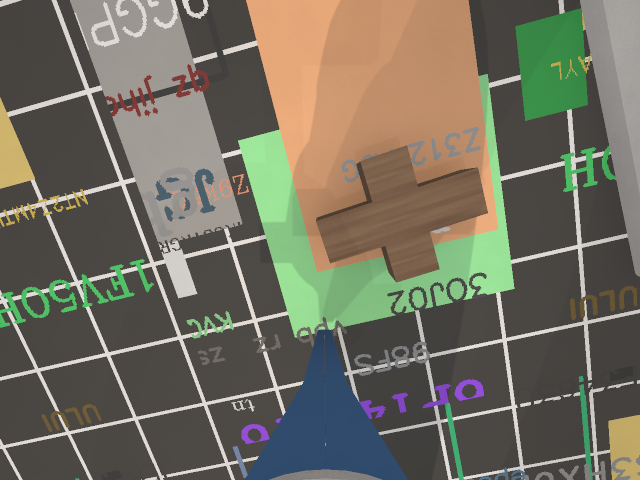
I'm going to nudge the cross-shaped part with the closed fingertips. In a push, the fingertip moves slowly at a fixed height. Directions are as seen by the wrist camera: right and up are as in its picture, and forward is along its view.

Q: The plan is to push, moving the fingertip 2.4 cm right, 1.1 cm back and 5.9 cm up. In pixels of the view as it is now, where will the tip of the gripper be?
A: (371, 227)

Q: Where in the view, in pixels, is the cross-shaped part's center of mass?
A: (396, 215)

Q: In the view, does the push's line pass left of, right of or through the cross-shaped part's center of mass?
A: Left of it

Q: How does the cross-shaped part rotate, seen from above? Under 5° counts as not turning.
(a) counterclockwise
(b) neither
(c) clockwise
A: c
